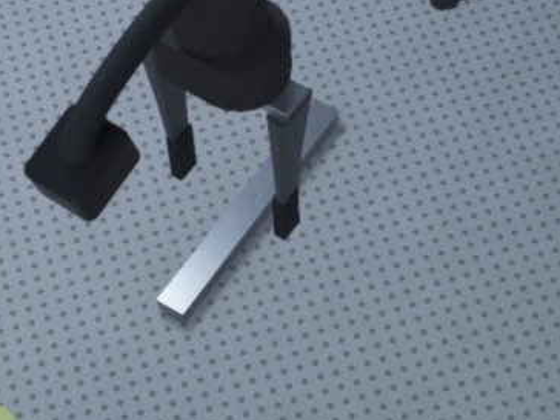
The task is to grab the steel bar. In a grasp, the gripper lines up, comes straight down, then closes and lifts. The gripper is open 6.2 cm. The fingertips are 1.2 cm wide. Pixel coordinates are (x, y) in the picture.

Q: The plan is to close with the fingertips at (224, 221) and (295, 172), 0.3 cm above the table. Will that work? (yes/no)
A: no
